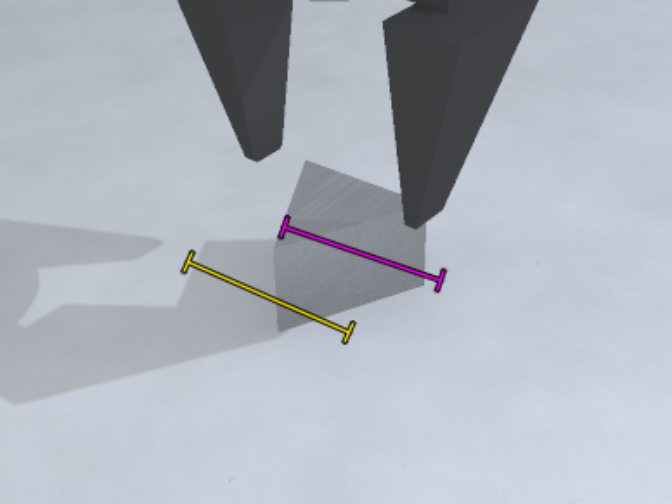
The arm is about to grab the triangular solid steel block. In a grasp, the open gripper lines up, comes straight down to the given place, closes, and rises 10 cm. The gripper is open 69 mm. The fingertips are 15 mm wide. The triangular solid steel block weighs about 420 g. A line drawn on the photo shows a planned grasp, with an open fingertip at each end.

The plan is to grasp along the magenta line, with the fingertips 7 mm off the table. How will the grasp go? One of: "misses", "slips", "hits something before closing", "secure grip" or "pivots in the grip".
secure grip
